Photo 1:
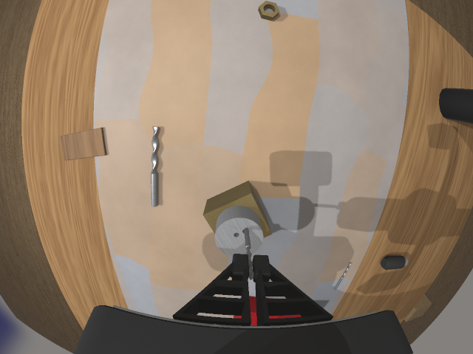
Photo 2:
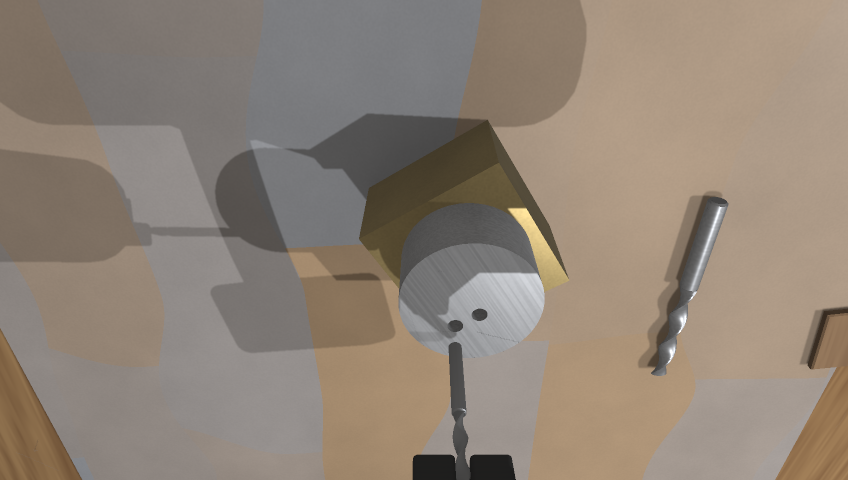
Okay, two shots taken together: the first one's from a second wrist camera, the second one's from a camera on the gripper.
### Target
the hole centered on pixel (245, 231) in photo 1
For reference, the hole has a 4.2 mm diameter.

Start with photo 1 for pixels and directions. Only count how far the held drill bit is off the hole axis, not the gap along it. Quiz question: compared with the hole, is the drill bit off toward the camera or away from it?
Toward it
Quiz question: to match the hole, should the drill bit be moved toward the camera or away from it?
Away from it
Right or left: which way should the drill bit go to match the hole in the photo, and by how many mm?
Left, 1 mm
